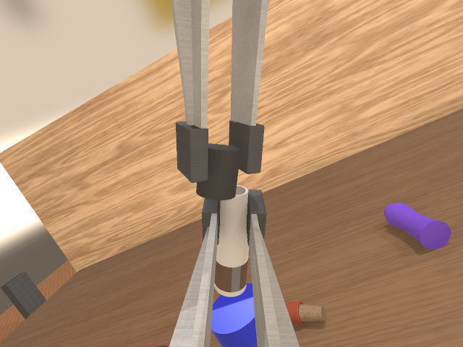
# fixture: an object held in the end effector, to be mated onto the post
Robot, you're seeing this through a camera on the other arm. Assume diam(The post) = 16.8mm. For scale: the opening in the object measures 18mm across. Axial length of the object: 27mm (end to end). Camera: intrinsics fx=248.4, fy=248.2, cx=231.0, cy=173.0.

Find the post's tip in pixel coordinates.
(234, 189)
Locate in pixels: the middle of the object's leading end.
(215, 193)
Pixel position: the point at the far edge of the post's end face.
(234, 184)
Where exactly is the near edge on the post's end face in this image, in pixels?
(234, 195)
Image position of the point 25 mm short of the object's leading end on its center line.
(220, 149)
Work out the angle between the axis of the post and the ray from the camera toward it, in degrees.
66°
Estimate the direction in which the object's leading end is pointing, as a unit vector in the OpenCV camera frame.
[-0.11, 0.97, 0.24]
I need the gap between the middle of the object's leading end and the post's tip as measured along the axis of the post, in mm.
1.8 mm
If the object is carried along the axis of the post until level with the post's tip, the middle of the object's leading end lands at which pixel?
(215, 196)
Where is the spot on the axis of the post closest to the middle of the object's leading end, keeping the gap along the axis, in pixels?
(234, 187)
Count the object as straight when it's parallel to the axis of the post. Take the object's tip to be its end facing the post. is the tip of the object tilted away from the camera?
no
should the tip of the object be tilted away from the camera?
yes
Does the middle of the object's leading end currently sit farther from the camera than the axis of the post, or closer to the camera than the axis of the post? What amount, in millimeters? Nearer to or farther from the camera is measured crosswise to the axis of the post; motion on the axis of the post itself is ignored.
closer, 9.8 mm
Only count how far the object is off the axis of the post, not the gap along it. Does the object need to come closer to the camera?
No.
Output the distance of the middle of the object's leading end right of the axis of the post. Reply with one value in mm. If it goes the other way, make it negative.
-10.8
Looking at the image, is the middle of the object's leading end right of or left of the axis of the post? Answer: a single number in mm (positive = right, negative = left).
-10.8
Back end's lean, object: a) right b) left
a
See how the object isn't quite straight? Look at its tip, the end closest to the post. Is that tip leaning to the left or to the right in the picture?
Left
